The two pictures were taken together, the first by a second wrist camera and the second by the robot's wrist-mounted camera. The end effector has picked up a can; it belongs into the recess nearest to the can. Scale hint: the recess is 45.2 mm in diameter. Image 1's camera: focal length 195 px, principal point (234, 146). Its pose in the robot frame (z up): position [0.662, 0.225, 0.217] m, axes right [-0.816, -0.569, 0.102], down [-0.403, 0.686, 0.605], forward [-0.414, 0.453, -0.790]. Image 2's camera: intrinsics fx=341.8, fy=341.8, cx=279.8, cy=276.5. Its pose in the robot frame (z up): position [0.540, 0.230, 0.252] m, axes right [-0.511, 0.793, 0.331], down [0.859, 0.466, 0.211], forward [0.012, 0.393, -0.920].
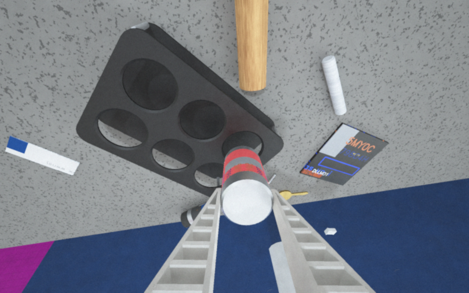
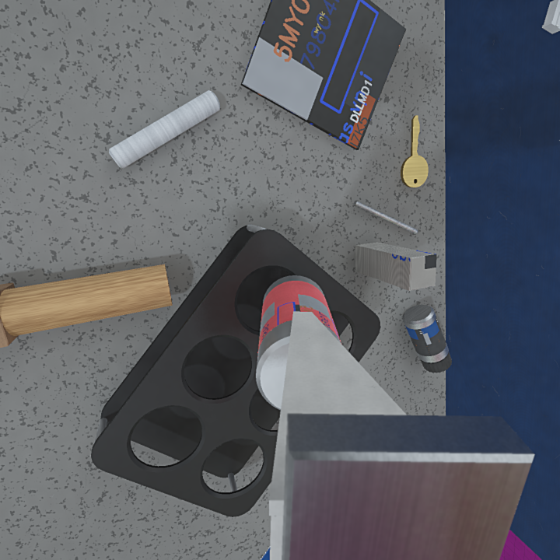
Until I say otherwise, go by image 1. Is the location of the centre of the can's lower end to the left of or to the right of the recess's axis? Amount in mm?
left, 4.0 mm

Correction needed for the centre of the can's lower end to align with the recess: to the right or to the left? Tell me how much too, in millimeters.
right, 4.0 mm

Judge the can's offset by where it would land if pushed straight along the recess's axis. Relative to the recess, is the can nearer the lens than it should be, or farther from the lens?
Farther

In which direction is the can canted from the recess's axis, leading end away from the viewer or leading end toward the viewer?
away

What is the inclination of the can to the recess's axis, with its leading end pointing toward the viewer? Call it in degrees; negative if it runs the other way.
-20
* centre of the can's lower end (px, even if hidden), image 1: (242, 162)
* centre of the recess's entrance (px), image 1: (242, 148)
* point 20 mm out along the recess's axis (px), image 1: (245, 160)
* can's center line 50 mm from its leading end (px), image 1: (244, 183)
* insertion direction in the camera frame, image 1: [-0.10, -0.61, 0.79]
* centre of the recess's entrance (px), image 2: (270, 301)
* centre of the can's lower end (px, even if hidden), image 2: (294, 303)
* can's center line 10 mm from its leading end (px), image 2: (294, 310)
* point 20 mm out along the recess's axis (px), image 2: (280, 310)
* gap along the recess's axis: 7.0 mm
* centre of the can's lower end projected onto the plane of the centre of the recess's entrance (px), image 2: (290, 301)
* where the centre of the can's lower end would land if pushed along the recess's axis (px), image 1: (241, 158)

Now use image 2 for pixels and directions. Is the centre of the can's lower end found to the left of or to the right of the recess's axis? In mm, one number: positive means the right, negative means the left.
13.9

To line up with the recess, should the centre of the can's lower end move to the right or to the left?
left
